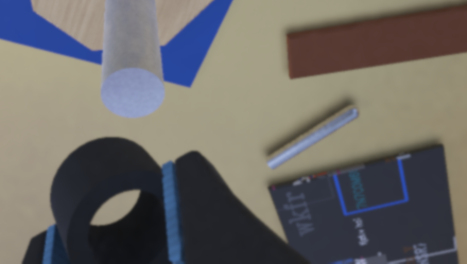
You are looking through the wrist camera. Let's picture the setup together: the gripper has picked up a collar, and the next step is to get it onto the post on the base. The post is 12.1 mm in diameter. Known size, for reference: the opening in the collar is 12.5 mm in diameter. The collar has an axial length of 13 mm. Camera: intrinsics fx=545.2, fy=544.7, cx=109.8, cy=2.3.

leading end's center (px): (105, 189)
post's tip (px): (132, 93)
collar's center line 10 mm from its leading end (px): (124, 221)
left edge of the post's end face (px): (100, 93)
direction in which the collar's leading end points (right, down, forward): [-0.29, -0.14, 0.95]
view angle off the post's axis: 40°
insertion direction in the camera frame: [0.02, -0.51, 0.86]
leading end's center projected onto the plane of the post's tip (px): (107, 114)
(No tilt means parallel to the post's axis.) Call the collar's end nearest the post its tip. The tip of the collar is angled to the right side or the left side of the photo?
It is angled to the left side.
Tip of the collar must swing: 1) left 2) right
2
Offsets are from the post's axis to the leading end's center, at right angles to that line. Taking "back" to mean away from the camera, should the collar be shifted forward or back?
forward
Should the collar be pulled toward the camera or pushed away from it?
pulled
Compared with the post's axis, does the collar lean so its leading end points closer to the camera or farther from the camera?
farther
